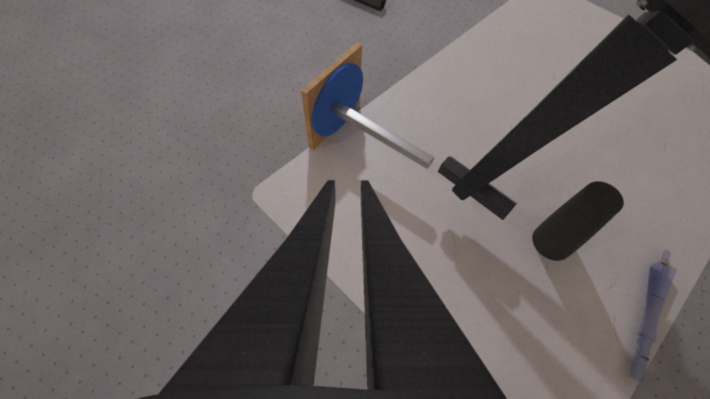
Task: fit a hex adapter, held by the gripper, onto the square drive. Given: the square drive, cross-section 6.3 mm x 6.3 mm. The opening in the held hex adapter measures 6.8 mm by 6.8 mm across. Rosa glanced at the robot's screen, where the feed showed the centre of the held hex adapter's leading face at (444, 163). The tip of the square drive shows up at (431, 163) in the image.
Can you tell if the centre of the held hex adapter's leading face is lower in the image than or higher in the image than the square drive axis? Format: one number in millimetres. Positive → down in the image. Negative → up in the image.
-4
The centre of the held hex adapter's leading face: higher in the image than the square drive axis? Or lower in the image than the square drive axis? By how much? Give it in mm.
Higher, 4 mm
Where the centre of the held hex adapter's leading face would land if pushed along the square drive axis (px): (434, 158)
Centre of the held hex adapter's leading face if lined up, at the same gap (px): (440, 169)
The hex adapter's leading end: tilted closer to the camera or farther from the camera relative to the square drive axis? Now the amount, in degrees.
Farther, 4.2°
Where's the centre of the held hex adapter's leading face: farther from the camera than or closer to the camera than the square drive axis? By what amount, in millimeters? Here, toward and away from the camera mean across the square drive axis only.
Can't tell exactly from this view: probably between 6 mm closer and 9 mm farther. I'd look again from closer, or from another side.
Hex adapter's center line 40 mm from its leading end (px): (500, 204)
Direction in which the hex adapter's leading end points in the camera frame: [-0.72, -0.61, 0.34]
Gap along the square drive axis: 7 mm
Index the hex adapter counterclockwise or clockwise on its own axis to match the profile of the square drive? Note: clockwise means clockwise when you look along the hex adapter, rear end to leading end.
Counterclockwise
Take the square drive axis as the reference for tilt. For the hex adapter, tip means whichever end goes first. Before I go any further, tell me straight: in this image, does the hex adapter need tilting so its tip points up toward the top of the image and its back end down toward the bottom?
No
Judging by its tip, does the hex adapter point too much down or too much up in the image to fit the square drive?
up
